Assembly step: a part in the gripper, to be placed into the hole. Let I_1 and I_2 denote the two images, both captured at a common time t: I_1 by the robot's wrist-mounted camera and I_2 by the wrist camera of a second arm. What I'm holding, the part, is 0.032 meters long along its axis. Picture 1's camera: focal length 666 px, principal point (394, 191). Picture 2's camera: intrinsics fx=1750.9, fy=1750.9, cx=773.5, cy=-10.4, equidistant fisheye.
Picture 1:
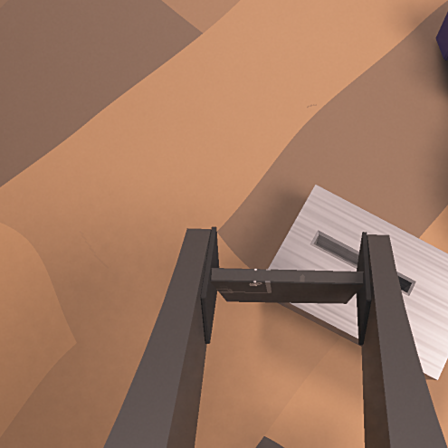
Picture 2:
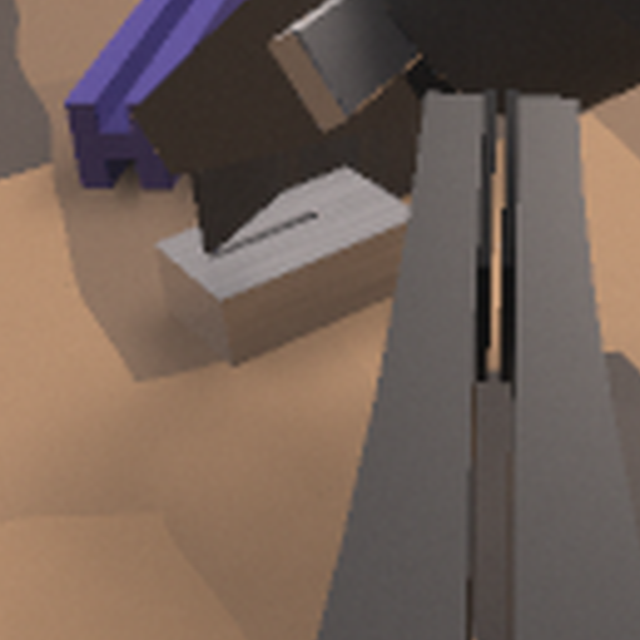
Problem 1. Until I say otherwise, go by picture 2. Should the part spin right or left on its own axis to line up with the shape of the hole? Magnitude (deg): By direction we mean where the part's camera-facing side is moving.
left, 26 degrees
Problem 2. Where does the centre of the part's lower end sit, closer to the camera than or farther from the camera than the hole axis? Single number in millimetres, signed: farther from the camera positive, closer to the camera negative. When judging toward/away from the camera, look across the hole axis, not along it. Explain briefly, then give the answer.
Bottom at (245, 221), hole at (263, 233)
Gap along the axis ≈ 13.9 mm
Pushed straight in, it lands at (256, 286)
Its miss has a component of 51.8 px closer to the camera
Scale that way ≈ 2.68 px/mm
Offset = 51.8 / 2.68 = 19.3 mm
Answer: -19.3
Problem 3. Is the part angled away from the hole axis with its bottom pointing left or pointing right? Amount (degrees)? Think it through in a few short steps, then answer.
Bottom at (245, 221)
10 mm back along its center line: (237, 173)
If it were straight, that would be at (237, 173)
The difference has a component of 0.0 px right
At about 5.54 px/mm, that's 0.0 / 5.54 = 0.0 mm
Its tail end leans asin(0.0 / 10) = 0° that way
Answer: 0 degrees
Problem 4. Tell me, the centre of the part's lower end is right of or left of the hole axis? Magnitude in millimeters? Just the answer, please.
left, 2.9 mm
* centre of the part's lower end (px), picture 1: (287, 297)
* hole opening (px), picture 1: (363, 263)
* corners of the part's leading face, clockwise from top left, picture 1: (227, 291), (346, 293), (346, 304), (226, 301)
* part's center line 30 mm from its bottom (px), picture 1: (288, 277)
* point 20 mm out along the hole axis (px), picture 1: (374, 247)
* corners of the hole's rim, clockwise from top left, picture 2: (206, 252), (312, 209), (319, 213), (212, 258)
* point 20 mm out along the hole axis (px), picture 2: (248, 141)
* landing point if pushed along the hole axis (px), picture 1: (287, 304)
